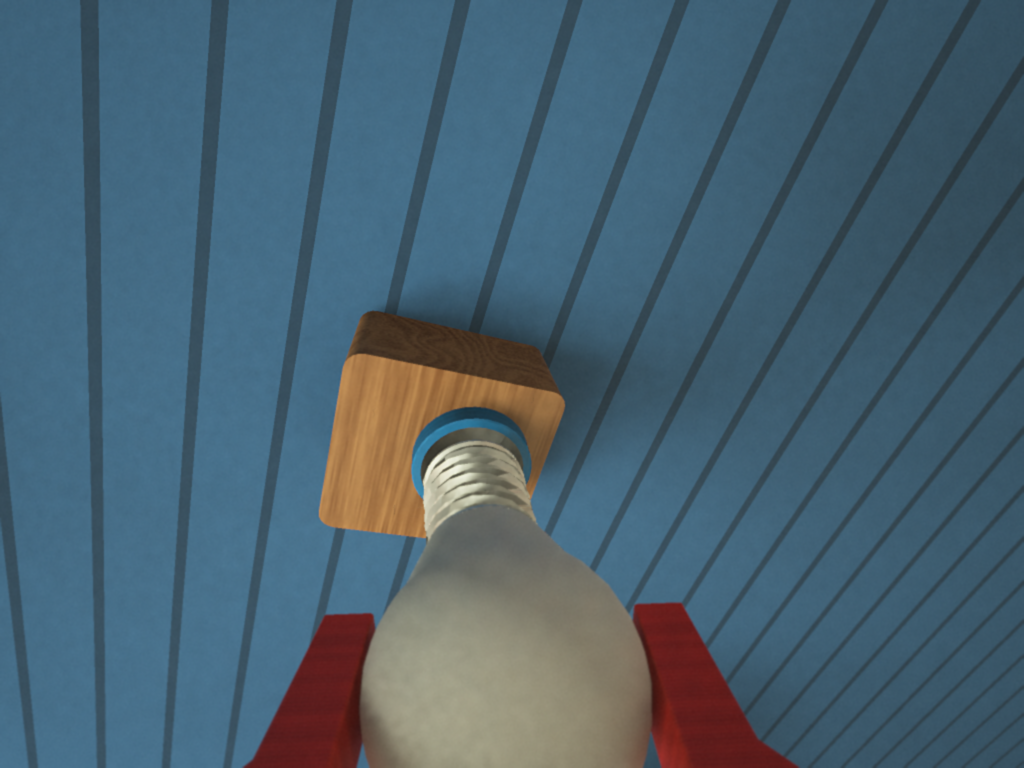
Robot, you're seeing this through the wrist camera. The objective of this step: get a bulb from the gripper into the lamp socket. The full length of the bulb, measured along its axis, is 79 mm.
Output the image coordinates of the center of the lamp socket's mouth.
(472, 471)

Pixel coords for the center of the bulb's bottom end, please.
(473, 477)

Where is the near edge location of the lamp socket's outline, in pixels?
(467, 427)

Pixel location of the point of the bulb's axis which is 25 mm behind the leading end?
(484, 549)

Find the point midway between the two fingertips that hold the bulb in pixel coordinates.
(505, 636)

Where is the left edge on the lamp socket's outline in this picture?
(421, 478)

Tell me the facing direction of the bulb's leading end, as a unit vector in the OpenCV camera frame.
[-0.16, -0.48, 0.86]

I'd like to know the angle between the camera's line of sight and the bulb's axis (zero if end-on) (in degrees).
39

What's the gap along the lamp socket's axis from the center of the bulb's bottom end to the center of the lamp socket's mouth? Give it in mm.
3.6 mm

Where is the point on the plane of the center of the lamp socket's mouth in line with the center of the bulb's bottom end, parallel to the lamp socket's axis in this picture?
(472, 469)

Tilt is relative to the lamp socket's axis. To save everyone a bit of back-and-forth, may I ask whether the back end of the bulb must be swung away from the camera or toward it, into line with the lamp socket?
Toward

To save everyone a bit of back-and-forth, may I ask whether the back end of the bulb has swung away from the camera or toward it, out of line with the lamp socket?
Away

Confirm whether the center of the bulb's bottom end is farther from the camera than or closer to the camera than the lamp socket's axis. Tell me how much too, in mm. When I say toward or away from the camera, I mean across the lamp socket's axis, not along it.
0.6 mm closer

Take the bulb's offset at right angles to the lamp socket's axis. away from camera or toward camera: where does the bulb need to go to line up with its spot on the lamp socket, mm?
away from camera, 0.6 mm

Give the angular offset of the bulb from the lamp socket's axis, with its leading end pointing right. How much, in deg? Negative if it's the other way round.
-1
